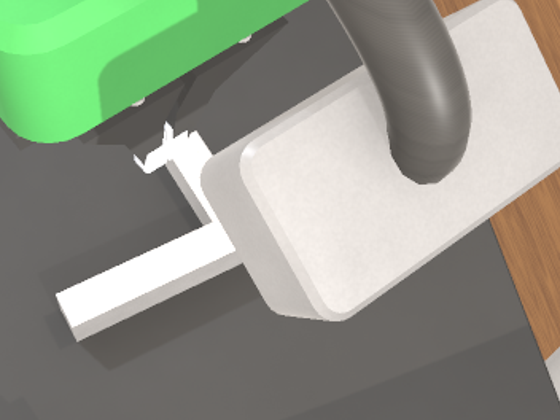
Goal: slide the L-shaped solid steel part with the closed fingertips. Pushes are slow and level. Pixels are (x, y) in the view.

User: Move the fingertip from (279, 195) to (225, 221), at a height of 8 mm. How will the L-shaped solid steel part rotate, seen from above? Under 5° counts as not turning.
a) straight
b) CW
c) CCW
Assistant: a
